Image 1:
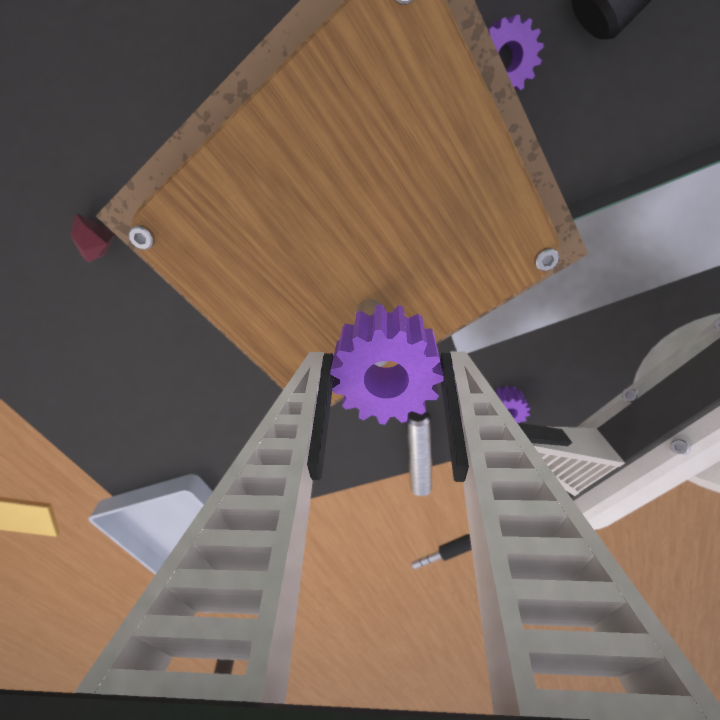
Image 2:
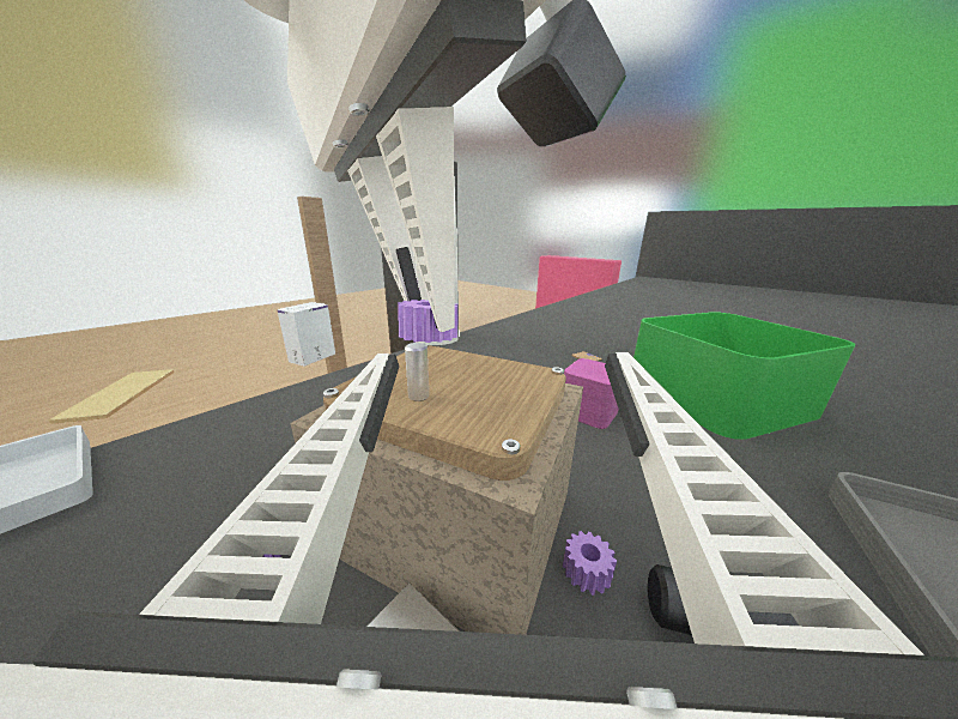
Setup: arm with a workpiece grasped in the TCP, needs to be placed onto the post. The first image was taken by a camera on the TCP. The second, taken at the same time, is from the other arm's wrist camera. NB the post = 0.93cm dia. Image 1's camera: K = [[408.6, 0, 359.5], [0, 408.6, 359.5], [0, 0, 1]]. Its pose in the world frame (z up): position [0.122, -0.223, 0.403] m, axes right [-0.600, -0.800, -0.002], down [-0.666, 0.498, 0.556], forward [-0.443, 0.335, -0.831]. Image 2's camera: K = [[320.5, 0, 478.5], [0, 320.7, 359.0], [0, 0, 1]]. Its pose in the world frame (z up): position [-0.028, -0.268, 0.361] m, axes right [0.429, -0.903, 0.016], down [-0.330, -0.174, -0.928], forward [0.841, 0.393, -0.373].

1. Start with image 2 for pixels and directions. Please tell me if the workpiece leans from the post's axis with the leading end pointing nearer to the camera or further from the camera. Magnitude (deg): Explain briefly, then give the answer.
Leading end at (428, 335)
10 mm back along its center line: (428, 311)
If it were straight, that would be at (427, 311)
The difference has a component of 0.4 px further from the camera
At about 0.59 px/mm, that's 0.4 / 0.59 = 0.7 mm
Its tail end leans asin(0.7 / 10) = 4° that way, so its leading end points nearer to the camera
=> Nearer, 4°
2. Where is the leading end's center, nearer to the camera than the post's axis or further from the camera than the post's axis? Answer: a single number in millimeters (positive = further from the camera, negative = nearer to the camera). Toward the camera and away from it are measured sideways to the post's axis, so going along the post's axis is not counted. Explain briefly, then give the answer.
Image 2: leading end at (428, 335), post at (415, 345)
Image 1: leading end at (386, 350), post at (372, 355)
Let g be the gap along the axis, d the offset away from image 2's camera, and s the offset to the right in image 2
s ≈ 5.4 mm
In image 2 it looks 3.9 mm out along the axis: 0.94 g + 0.33 d - 0.01 s = 3.9
In image 1 it looks 3.4 mm across the axis (right is positive): -0.94 d + 0.35 s = 3.4
Solving: g = 4.8 mm, d = -1.6 mm
=> -1.6
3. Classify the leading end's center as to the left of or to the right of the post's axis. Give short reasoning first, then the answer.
Leading end at (428, 335), post at (415, 345)
Gap along the axis ≈ 4.8 mm
Pushed straight on, it lands at (429, 346)
Its miss has a component of 13.1 px to the right
Scale that way ≈ 2.44 px/mm
Offset = 13.1 / 2.44 = 5.4 mm
=> Right
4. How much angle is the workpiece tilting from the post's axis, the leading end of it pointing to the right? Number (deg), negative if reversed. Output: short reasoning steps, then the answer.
Leading end at (428, 335)
10 mm back along its center line: (428, 311)
If it were straight, that would be at (427, 311)
The difference has a component of 1.0 px to the right
At about 2.53 px/mm, that's 1.0 / 2.53 = 0.4 mm
Its tail end leans asin(0.4 / 10) = 2° that way, so its leading end points to the left
=> -2
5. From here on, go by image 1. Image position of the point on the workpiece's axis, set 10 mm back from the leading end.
(386, 372)
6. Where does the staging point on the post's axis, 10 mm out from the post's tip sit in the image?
(373, 379)
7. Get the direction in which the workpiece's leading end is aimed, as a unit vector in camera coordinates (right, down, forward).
[0.05, -0.51, 0.86]
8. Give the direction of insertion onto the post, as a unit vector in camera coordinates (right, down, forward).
[0.00, -0.56, 0.83]
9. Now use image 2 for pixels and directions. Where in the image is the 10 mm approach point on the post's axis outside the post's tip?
(414, 322)
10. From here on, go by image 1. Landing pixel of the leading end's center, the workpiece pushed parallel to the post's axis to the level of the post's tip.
(385, 340)
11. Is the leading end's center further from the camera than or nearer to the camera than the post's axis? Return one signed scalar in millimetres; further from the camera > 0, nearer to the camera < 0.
-4.4
